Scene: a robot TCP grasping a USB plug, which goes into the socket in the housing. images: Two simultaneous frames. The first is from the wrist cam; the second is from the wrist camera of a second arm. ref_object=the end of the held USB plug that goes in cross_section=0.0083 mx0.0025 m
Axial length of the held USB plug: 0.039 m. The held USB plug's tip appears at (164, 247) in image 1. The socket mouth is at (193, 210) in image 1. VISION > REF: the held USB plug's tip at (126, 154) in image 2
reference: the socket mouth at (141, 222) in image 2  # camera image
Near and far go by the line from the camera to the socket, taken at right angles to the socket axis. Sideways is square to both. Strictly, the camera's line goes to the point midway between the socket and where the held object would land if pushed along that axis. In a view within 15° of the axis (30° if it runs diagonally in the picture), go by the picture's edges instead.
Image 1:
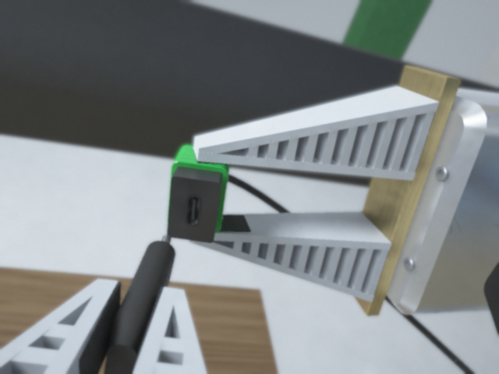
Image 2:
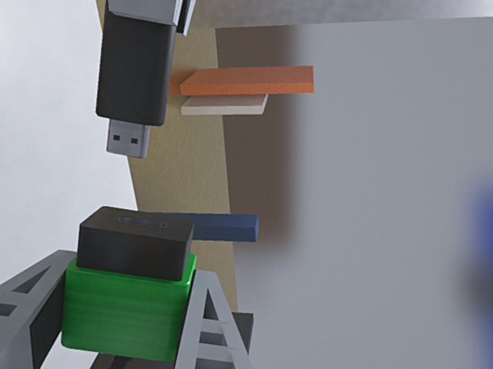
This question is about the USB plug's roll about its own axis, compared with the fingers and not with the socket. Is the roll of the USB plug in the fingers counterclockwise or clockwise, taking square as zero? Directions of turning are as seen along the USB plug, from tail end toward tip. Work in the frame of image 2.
clockwise
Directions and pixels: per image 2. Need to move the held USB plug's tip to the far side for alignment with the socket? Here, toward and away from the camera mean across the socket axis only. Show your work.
Image 2: tip at (126, 154), socket at (141, 222)
Image 1: tip at (164, 247), socket at (193, 210)
Let g be the gap along the axis, d the offset away from image 2's camera, and s the offset to the right in image 2
s ≈ -4.5 mm
In image 2 it looks 13.3 mm out along the axis: 0.95 g + 0.32 d + 0.01 s = 13.3
In image 1 it looks -4.3 mm across the axis (right is positive): -0.93 d - 0.38 s = -4.3
Solving: g = 11.9 mm, d = 6.5 mm
Answer: no
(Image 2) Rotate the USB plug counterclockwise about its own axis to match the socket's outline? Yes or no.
yes
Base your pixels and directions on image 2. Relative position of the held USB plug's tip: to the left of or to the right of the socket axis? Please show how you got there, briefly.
Tip at (126, 154), socket at (141, 222)
Gap along the axis ≈ 11.9 mm
Pushed straight in, it lands at (120, 210)
Its miss has a component of 22.9 px left
Scale that way ≈ 5.11 px/mm
Offset = 22.9 / 5.11 = 4.5 mm
Answer: left
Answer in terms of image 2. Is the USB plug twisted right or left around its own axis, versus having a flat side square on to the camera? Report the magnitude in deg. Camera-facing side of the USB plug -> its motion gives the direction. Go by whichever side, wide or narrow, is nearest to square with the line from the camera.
left, 21°
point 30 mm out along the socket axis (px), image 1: (174, 272)
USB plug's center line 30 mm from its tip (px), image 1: (134, 328)
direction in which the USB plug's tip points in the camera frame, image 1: [0.01, -0.40, 0.92]
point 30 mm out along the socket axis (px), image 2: (160, 66)
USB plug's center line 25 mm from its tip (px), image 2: (140, 26)
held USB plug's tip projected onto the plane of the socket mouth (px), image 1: (173, 225)
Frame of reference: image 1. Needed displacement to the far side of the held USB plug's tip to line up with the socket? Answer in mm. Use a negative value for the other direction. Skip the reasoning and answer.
-6.7
